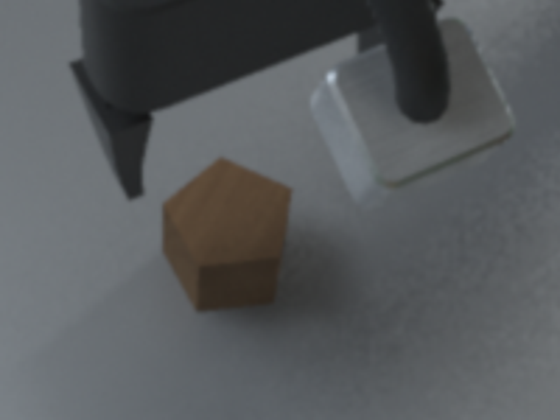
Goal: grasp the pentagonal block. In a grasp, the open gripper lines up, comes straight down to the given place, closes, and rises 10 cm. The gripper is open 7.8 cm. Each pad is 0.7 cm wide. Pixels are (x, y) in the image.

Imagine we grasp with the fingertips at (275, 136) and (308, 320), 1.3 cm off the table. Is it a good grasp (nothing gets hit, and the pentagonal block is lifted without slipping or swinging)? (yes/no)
no
